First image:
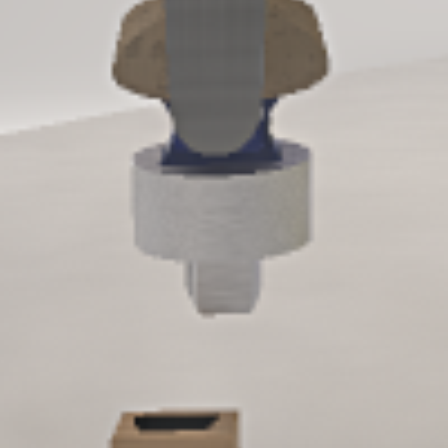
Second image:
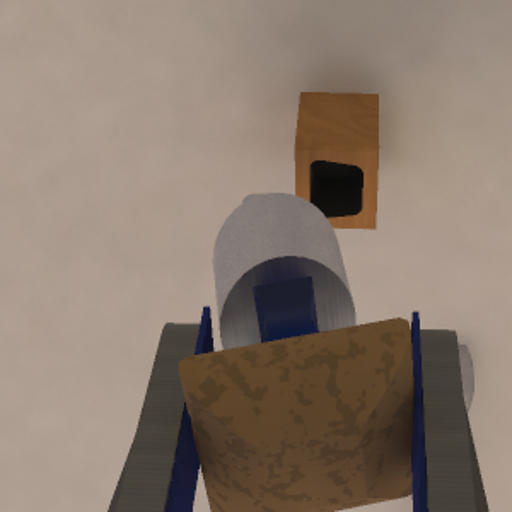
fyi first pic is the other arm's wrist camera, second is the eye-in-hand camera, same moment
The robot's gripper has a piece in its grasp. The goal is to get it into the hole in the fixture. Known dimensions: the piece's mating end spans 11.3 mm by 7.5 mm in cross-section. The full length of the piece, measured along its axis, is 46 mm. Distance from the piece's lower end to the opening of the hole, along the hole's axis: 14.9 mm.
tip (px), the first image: (225, 305)
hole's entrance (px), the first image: (175, 422)
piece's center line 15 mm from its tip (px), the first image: (222, 210)
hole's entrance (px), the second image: (336, 190)
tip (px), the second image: (268, 215)
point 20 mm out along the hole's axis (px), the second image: (332, 276)
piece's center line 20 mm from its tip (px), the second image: (285, 310)
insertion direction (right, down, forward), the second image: [0.03, -0.55, 0.83]
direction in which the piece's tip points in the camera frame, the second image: [-0.18, -0.53, 0.83]
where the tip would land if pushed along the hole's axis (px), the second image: (276, 154)
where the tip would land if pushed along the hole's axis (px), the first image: (229, 403)

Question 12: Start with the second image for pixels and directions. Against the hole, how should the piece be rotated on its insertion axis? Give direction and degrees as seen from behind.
Clockwise 4.8°

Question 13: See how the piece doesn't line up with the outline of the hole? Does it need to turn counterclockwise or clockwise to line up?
clockwise

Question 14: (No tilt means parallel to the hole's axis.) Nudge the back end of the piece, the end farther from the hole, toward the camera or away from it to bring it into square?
Away from it

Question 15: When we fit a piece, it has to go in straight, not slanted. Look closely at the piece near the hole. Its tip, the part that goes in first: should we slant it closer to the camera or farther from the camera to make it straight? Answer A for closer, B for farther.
A

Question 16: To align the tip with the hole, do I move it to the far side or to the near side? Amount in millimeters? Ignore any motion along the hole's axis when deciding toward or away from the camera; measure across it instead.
far side, 6.5 mm

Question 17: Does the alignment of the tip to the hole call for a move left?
no

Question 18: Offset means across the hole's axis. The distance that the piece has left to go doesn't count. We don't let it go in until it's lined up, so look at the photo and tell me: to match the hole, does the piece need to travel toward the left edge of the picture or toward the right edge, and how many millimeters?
Toward the right edge, 10.4 mm

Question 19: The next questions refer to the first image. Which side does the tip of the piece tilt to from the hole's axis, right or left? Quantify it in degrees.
right, 0.1°
